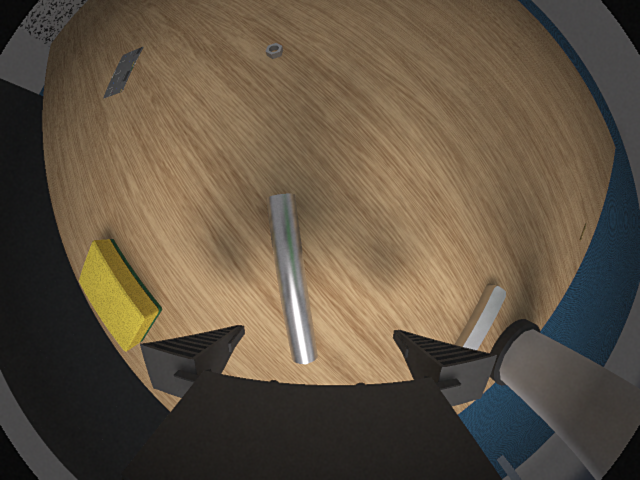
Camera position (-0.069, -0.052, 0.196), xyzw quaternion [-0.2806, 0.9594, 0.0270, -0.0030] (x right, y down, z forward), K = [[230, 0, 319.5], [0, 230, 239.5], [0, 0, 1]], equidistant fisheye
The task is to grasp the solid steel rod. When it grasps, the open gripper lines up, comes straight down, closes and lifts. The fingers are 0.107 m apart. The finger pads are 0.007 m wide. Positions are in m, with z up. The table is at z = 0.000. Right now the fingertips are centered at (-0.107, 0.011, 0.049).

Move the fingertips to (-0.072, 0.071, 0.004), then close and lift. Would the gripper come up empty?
Yes

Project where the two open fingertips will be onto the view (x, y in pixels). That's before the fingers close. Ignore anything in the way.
(205, 333) and (310, 344)

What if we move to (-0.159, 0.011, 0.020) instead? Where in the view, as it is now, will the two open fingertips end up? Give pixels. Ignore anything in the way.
(307, 346) and (425, 342)

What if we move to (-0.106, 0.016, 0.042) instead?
(243, 330) and (385, 335)

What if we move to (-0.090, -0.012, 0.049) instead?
(238, 291) and (393, 296)

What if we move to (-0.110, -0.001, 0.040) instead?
(258, 315) and (401, 318)

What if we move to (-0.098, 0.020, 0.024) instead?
(239, 318) and (369, 324)

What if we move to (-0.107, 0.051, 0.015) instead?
(238, 344) and (355, 351)

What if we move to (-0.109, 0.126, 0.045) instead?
(202, 406) and (311, 423)
